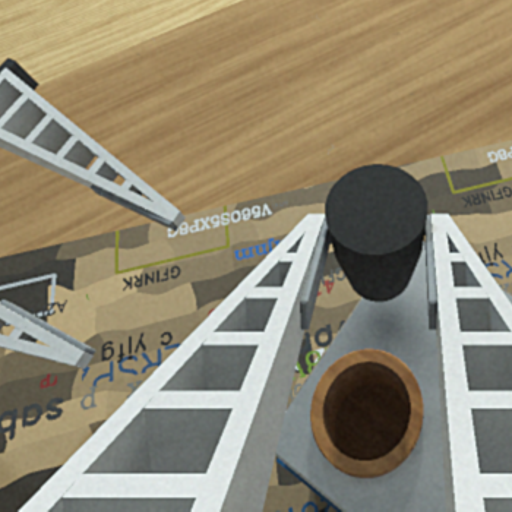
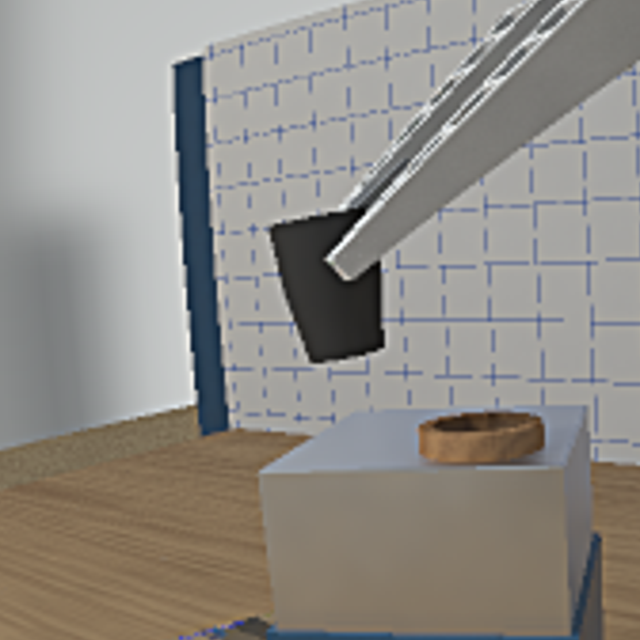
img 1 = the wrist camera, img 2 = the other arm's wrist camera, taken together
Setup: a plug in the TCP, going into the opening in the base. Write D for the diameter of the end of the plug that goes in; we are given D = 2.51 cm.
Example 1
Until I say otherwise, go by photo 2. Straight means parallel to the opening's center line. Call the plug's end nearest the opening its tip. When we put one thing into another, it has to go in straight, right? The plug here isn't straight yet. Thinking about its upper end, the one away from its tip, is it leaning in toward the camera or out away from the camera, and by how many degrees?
In toward the camera, 2 degrees.
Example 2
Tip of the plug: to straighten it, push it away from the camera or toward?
Toward
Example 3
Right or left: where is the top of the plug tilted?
left
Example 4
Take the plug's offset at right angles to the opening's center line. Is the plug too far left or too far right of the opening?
left
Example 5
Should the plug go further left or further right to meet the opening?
right
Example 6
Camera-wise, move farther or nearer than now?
Farther
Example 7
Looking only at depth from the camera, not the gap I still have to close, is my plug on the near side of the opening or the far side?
It's on the near side.
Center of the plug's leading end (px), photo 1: [379, 270]
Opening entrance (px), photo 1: [366, 409]
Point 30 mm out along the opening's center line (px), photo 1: [360, 390]
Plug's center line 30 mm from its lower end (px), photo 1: [377, 218]
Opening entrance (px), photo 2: [480, 422]
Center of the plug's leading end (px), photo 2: [347, 354]
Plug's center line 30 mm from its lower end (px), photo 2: [324, 238]
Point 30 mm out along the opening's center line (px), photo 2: [473, 309]
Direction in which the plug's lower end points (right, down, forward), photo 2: [0.17, 0.96, 0.24]
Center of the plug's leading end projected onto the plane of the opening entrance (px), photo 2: [353, 437]
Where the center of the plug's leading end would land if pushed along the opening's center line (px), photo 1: [382, 292]
